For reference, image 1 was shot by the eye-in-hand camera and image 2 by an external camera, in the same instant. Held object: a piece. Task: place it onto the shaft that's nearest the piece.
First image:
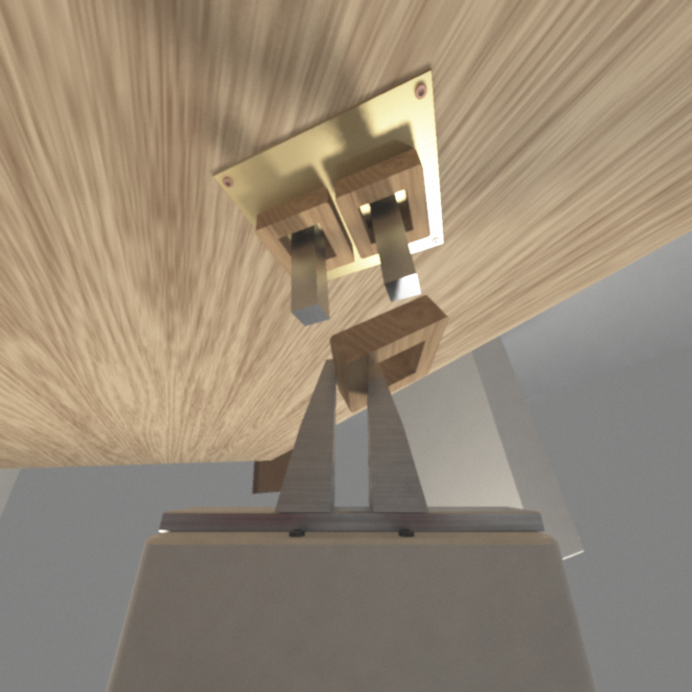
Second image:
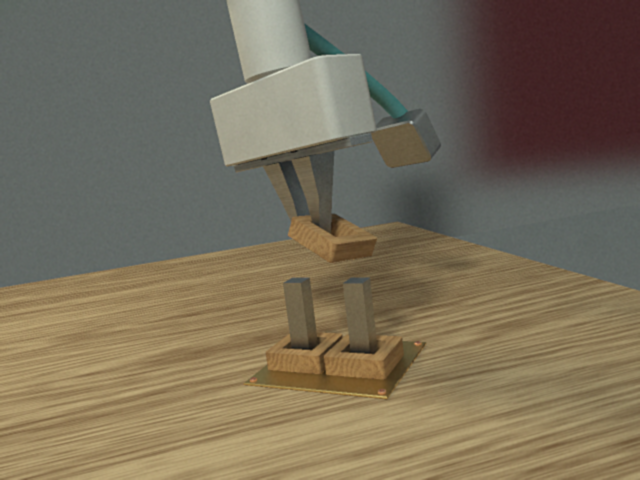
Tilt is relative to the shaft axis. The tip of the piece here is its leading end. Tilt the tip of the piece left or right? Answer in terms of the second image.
Right
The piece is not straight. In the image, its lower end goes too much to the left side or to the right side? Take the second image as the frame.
left
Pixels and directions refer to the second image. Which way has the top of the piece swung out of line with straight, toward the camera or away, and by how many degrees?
Toward the camera, 11.1°
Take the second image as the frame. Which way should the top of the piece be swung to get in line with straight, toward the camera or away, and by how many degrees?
Away from the camera, 11.1°
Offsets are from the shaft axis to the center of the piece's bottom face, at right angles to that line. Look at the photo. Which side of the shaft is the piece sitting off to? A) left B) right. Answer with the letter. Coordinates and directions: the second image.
A
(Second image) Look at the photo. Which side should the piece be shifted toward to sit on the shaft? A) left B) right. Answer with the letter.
B
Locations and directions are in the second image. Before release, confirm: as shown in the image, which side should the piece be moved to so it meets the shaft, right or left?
Right
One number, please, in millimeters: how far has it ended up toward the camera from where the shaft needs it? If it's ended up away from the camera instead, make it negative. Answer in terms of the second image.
-5 mm
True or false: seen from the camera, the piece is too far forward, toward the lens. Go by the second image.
False
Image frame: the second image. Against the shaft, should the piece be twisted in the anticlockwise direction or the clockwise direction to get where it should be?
anticlockwise
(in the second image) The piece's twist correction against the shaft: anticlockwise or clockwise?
The twist correction is anticlockwise.
